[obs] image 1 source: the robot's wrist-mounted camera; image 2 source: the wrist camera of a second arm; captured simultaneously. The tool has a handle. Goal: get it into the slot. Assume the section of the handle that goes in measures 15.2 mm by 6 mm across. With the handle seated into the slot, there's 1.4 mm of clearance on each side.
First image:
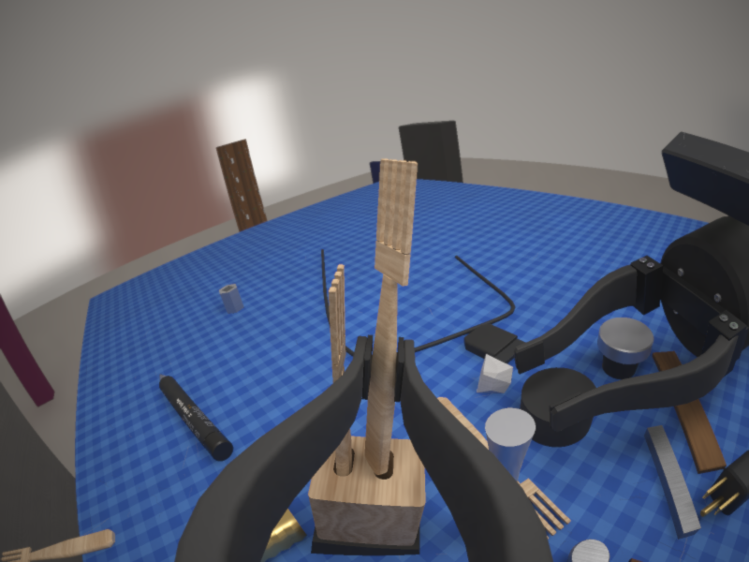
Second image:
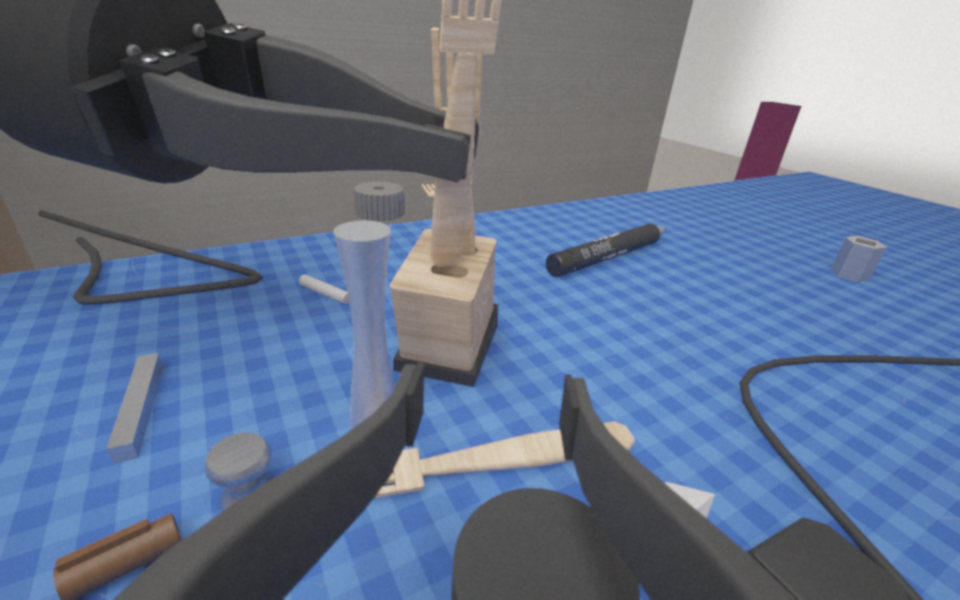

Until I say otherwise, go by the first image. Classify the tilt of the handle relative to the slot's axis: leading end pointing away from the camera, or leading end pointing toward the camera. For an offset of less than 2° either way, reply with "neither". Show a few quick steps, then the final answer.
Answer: Leading end at (375, 467)
50 mm back along its center line: (382, 380)
If it were straight, that would be at (378, 390)
The difference has a component of 11.3 px away from the camera
At about 1.81 px/mm, that's 11.3 / 1.81 = 6.2 mm
Its back end leans asin(6.2 / 50) = 7° that way, so its leading end points toward the camera
Answer: Toward
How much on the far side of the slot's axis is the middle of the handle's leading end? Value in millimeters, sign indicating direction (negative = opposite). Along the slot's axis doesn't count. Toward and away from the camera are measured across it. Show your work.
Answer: The first image: leading end at (375, 467), slot at (384, 463)
The second image: leading end at (445, 263), slot at (449, 270)
Let g be the gap along the axis, d the offset away from the first image's camera, and s the offset to the right in the first image
s ≈ -3.9 mm
In the first image it looks -2.2 mm out along the axis: 0.58 g + 0.82 d + 0.02 s = -2.2
In the second image it looks 3.3 mm out along the axis: 0.8 g - 0.18 d - 0.58 s = 3.3
Solving: g = 0.6 mm, d = -3.0 mm
Answer: -3.0
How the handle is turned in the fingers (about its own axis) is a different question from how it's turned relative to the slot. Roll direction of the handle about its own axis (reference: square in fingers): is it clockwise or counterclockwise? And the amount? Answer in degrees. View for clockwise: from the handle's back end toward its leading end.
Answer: Counterclockwise, 32°
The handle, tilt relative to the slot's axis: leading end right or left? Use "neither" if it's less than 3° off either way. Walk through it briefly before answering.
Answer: Leading end at (375, 467)
50 mm back along its center line: (382, 380)
If it were straight, that would be at (378, 390)
The difference has a component of 2.9 px right
At about 2.7 px/mm, that's 2.9 / 2.7 = 1.1 mm
Its back end leans asin(1.1 / 50) = 1° that way, so its leading end points left
Answer: neither
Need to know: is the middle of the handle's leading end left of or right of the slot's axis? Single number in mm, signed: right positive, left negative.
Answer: -3.9
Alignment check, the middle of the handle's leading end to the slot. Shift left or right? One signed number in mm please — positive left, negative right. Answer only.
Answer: -3.9
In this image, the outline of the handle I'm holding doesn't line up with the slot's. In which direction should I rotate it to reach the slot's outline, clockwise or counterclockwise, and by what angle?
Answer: Clockwise, 32°.
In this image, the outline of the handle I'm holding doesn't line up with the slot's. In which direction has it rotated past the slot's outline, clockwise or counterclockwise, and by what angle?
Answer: Counterclockwise, 32°.
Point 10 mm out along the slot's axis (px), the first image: (385, 451)
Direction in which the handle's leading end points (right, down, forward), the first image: [-0.05, 0.94, 0.34]
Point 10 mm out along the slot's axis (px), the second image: (448, 252)
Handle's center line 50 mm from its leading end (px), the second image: (455, 166)
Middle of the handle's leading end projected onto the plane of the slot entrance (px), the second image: (445, 264)
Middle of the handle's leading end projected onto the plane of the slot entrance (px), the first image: (375, 468)
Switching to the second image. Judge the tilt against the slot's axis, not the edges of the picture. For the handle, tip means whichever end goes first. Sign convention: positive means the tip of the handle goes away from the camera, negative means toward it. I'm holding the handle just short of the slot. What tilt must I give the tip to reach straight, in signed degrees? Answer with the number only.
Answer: -3
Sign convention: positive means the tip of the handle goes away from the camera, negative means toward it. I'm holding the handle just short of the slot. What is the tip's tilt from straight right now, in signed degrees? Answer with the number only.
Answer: 3
